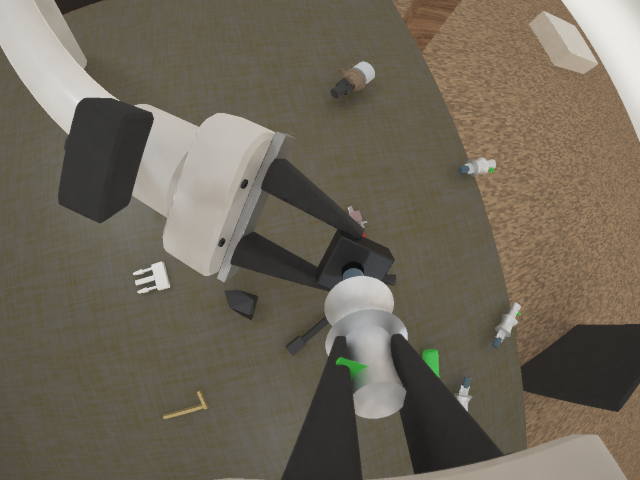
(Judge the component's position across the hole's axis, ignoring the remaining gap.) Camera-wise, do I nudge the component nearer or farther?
nearer

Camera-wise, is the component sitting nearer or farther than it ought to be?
farther

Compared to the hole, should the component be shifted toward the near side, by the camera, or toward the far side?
Toward the near side, 1.5 mm.
